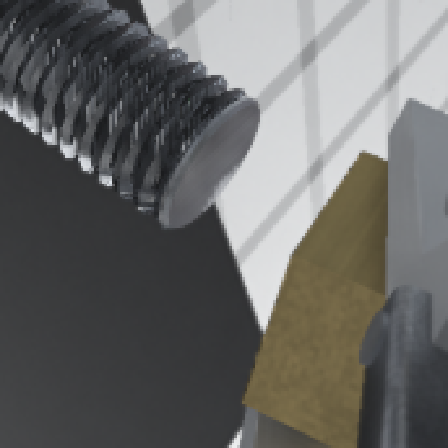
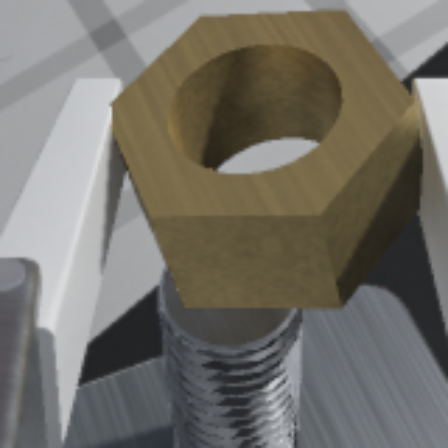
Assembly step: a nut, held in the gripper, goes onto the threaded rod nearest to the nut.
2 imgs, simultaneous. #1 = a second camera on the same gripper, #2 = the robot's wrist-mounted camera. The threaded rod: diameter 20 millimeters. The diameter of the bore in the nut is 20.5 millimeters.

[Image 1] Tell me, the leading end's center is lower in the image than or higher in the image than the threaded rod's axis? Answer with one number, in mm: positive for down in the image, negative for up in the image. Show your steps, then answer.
Leading end at (313,286), threaded rod at (216,166)
Gap along the axis ≈ 17.9 mm
Pushed straight on, it lands at (199,206)
Its miss has a component of 41.9 px down in the image
Scale that way ≈ 8.06 px/mm
Offset = 41.9 / 8.06 = 5.2 mm
=> 5.2
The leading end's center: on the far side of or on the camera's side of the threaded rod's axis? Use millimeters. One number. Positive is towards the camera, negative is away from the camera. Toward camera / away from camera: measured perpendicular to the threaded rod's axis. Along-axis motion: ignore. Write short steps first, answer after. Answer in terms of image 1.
Image 1: leading end at (313,286), threaded rod at (216,166)
Image 2: leading end at (279,200), threaded rod at (230,285)
Let g be the gap along the axis, d the offset away from image 1's camera, and s the offset downward in image 1
s ≈ 5.2 mm
In image 1 it looks 18.3 mm out along the axis: 0.96 g + 0.29 d - 0.01 s = 18.3
In image 2 it looks 6.6 mm across the axis (right is positive): 0.57 d + 0.82 s = 6.6
Solving: g = 17.9 mm, d = 4.1 mm
=> -4.1
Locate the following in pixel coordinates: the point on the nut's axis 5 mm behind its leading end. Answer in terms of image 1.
(350,303)
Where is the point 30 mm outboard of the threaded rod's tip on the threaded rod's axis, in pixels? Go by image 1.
(418,305)
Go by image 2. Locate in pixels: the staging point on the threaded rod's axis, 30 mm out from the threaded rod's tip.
(224,142)
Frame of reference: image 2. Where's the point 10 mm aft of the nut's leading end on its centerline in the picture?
(265,146)
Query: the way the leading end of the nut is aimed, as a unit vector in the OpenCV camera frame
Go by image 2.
[0.19, 0.75, 0.64]
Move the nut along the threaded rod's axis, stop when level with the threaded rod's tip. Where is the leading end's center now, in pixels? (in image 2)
(278,280)
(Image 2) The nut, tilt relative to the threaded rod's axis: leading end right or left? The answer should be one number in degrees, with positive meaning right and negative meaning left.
10
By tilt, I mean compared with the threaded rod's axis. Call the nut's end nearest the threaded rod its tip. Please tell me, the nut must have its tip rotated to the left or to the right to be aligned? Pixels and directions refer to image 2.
To the left.
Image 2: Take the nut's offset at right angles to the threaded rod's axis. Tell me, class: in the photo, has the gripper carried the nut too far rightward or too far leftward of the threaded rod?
It has carried it too far rightward.
